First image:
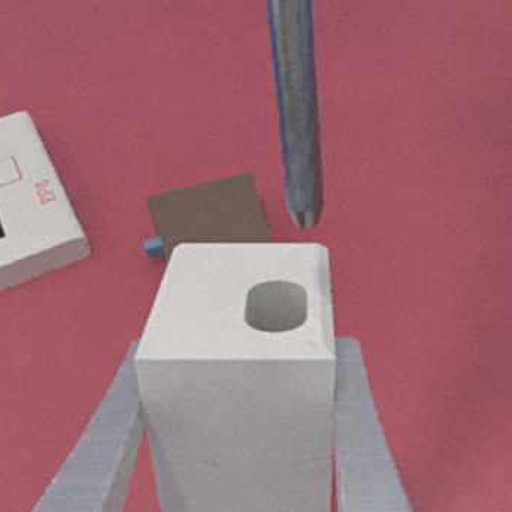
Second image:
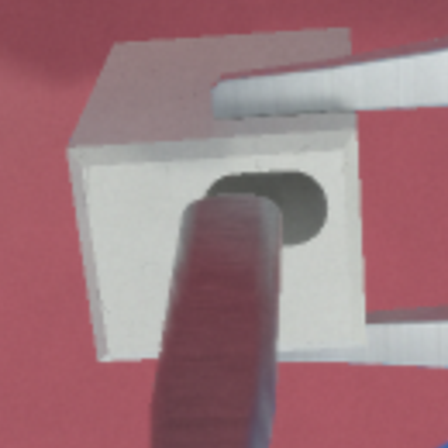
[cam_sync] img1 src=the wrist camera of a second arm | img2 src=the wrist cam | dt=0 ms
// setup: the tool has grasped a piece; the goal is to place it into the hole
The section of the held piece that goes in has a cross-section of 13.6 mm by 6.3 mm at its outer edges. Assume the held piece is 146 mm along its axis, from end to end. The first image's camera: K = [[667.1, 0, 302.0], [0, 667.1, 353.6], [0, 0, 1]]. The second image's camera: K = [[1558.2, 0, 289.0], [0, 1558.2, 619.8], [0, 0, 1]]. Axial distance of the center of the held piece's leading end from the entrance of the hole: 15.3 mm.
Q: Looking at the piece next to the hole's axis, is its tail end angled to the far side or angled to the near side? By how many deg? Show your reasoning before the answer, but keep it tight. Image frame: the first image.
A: Leading end at (307, 218)
30 mm back along its center line: (292, 26)
If it were straight, that would be at (308, 26)
The difference has a component of 0.1 px to the far side
At about 1.14 px/mm, that's 0.1 / 1.14 = 0.1 mm
Its tail end leans asin(0.1 / 30) = 0° that way
Answer: 0 deg
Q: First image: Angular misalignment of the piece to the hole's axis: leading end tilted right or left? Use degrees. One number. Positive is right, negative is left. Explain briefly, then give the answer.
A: Leading end at (307, 218)
30 mm back along its center line: (292, 26)
If it were straight, that would be at (308, 26)
The difference has a component of 16.3 px left
At about 6.81 px/mm, that's 16.3 / 6.81 = 2.4 mm
Its tail end leans asin(2.4 / 30) = 5° that way, so its leading end points right
Answer: 5
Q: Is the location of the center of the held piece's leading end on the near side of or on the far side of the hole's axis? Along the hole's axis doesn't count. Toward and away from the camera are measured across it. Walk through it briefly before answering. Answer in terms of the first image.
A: The first image: leading end at (307, 218), hole at (276, 304)
The second image: leading end at (233, 208), hole at (264, 210)
Let g be the gap along the axis, d the offset away from the first image's camera, and s the offset to the right in the first image
s ≈ 5.7 mm
In the first image it looks 14.8 mm out along the axis: 0.86 g + 0.51 d - 0.01 s = 14.8
In the second image it looks -4.3 mm across the axis (right is positive): -0.98 d - 0.18 s = -4.3
Solving: g = 15.3 mm, d = 3.3 mm
Answer: far side
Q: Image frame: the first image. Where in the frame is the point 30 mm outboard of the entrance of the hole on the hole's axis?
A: (272, 138)
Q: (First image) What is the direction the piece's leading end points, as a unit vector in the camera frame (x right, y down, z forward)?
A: [0.08, 0.82, 0.57]
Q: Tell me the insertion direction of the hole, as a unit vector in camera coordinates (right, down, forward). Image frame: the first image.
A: [0.00, 0.82, 0.57]
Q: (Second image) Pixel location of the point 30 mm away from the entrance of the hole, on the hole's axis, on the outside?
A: (258, 286)
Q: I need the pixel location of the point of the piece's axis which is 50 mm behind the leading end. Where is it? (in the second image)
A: (214, 392)
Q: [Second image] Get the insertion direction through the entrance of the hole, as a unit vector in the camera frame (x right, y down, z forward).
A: [0.02, -0.55, 0.84]
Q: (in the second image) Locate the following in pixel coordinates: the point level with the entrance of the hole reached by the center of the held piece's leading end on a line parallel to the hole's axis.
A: (238, 173)
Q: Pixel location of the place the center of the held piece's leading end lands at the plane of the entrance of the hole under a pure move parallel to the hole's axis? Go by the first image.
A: (307, 295)
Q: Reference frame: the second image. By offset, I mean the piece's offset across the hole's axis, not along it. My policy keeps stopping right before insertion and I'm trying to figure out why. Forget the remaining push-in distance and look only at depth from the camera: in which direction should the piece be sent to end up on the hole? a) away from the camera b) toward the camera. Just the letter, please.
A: a
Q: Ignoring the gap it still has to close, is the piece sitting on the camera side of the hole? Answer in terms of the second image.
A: Yes
